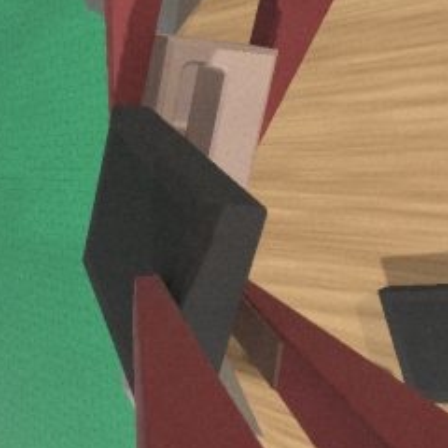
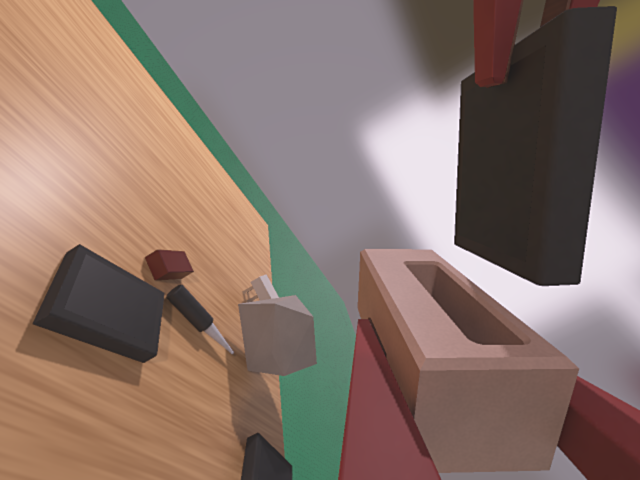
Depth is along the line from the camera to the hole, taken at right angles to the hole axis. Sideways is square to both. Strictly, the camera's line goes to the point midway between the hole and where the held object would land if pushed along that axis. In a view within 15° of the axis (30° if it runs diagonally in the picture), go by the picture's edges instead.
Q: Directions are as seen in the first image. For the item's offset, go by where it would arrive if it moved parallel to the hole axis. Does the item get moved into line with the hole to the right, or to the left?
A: right

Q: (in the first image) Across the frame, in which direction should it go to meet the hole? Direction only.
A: right

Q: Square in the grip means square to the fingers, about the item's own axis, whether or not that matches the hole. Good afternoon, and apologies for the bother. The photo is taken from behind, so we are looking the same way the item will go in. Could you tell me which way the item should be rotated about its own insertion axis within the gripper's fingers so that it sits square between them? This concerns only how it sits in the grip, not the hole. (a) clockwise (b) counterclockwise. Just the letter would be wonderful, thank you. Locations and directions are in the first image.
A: b

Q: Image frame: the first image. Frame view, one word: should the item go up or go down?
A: up

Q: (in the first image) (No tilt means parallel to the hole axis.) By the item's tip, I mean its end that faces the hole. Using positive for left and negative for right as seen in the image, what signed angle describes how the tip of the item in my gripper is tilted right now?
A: 3°

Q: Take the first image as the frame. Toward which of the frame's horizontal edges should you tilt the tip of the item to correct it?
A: Toward the bottom edge

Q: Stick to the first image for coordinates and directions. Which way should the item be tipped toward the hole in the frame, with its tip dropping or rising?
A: dropping
